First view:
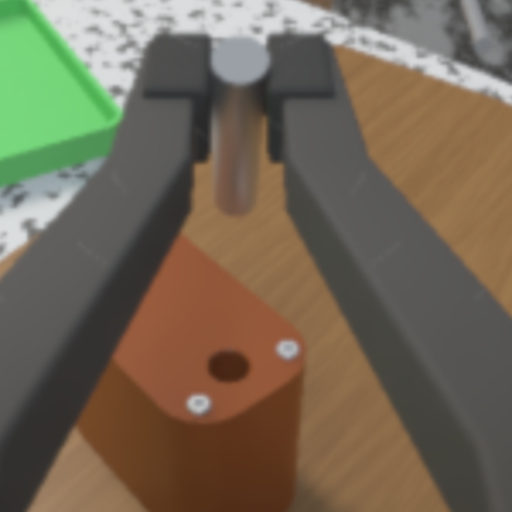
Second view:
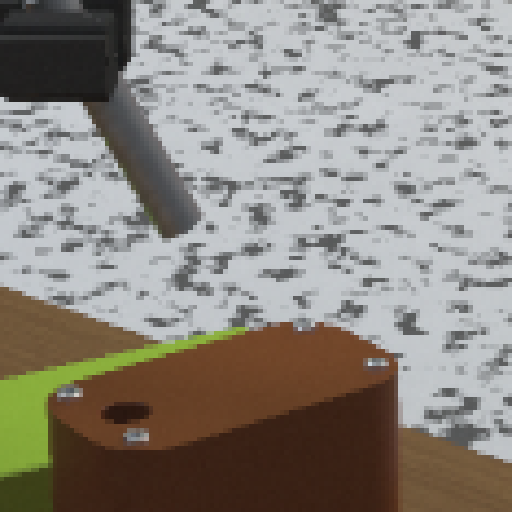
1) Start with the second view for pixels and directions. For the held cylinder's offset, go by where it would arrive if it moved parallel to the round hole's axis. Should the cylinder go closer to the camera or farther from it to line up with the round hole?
Farther

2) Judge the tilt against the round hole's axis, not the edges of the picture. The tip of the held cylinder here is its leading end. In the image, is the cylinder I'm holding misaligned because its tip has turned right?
Yes

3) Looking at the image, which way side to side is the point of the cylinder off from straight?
Right

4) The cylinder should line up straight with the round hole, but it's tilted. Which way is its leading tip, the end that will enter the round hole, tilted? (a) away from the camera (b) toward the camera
b

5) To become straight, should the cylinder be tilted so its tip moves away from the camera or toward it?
It should be tilted so its tip moves away from the camera.

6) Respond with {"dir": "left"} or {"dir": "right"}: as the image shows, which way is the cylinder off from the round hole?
{"dir": "right"}

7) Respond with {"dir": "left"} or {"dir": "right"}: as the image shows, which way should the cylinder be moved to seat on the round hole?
{"dir": "left"}
